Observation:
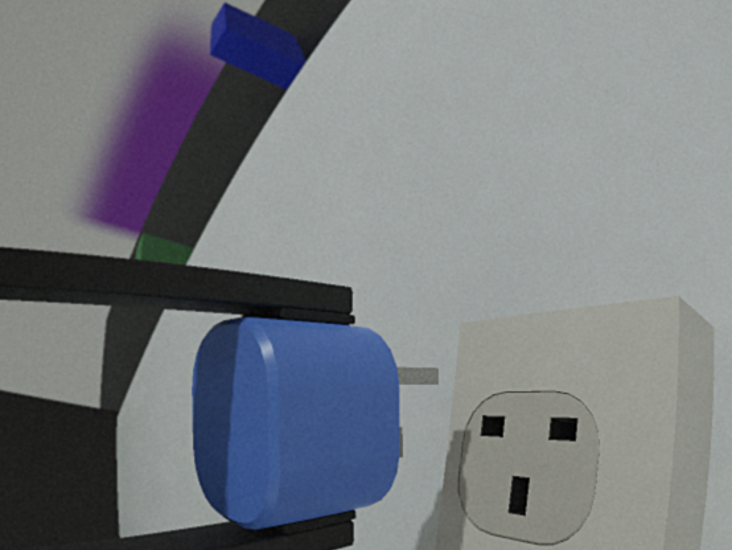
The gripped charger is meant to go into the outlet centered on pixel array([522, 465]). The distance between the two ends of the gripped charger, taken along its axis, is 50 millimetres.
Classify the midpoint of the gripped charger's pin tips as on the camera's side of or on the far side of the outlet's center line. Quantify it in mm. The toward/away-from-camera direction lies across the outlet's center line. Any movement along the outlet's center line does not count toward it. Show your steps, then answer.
Tip at (398, 412), outlet at (522, 465)
Gap along the axis ≈ 18.7 mm
Pushed straight in, it lands at (448, 421)
Its miss has a component of 79.4 px away from the camera
Scale that way ≈ 2.83 px/mm
Offset = 79.4 / 2.83 = 28.1 mm
Answer: far side, 28.1 mm

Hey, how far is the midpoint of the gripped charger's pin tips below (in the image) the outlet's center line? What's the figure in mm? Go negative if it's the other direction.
-8.7

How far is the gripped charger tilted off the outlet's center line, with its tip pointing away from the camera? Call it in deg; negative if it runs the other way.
+6

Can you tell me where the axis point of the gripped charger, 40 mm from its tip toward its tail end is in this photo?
(266, 420)

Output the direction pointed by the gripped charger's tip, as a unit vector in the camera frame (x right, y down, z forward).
[0.68, 0.00, 0.73]
